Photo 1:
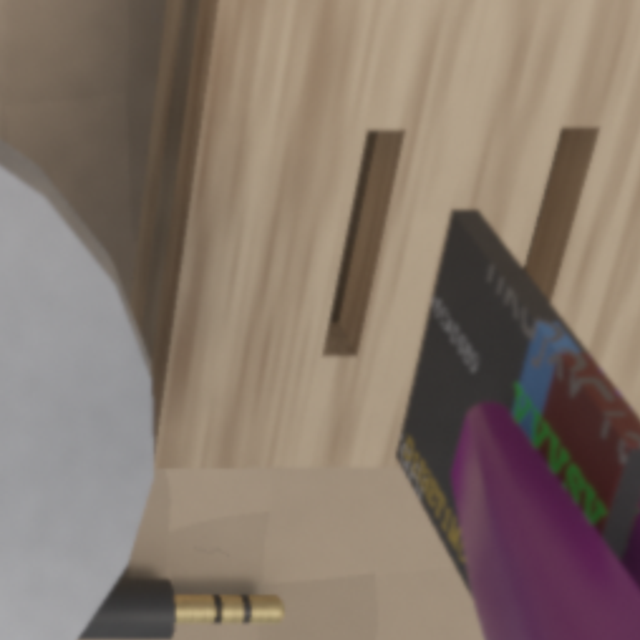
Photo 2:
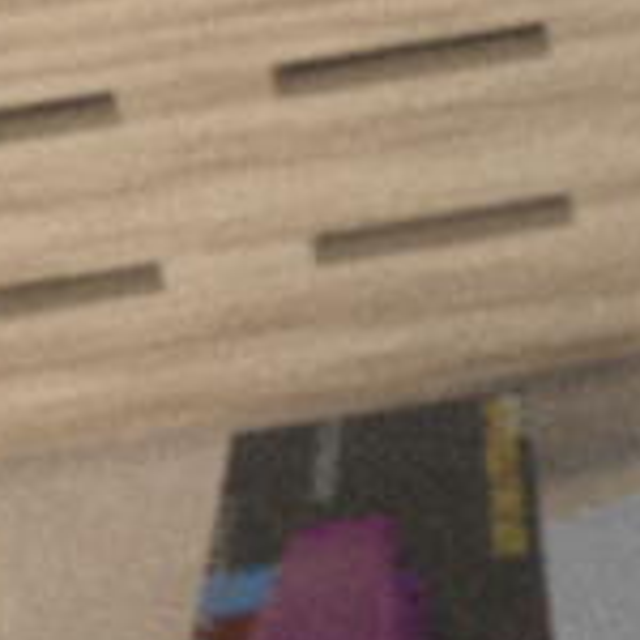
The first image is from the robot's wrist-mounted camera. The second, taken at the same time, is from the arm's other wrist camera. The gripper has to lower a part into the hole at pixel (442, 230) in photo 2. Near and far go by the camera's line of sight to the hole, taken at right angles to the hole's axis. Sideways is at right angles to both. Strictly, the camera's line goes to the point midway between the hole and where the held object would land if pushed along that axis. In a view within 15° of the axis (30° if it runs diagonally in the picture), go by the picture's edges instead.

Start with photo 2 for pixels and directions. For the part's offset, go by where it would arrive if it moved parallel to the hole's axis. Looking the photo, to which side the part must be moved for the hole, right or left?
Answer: Right

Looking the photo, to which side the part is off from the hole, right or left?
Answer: Left

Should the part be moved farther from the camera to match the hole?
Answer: No

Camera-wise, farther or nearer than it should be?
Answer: Farther
